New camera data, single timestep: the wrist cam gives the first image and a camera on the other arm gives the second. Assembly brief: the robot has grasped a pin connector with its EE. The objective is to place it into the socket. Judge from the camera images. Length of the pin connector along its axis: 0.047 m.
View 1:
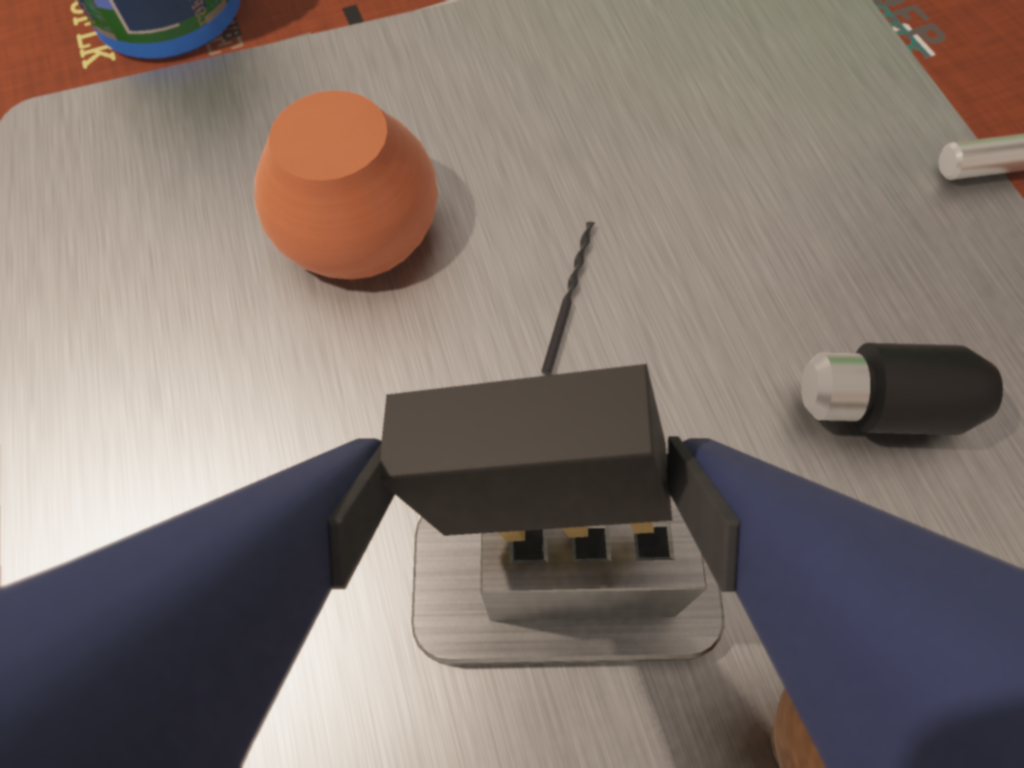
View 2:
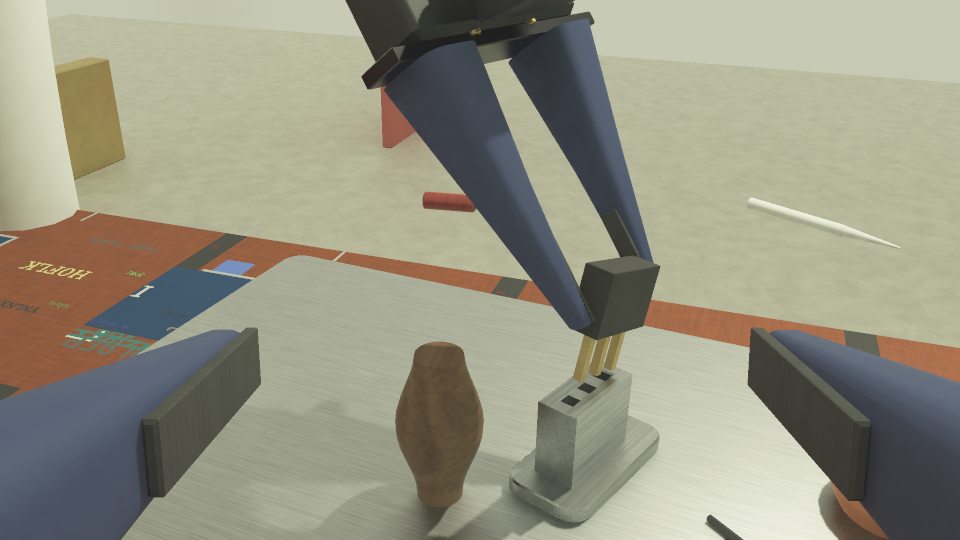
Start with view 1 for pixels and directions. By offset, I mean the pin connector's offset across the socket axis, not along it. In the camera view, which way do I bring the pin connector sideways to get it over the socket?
To the right
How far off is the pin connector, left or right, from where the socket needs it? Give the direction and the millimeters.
2.7 mm left
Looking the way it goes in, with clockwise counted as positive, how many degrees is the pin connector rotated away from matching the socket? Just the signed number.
+2
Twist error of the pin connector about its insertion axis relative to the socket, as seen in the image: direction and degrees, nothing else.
clockwise 2°
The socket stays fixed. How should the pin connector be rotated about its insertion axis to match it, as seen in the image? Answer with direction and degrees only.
counterclockwise 2 degrees
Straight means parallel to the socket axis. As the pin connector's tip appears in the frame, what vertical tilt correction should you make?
Tip tilted up
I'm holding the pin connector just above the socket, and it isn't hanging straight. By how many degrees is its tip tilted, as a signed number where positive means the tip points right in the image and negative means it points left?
14°
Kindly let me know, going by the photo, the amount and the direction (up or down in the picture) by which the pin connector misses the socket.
Up, 1.4 mm
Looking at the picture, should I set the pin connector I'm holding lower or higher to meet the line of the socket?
lower
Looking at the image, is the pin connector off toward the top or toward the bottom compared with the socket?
It's off toward the top of the image.
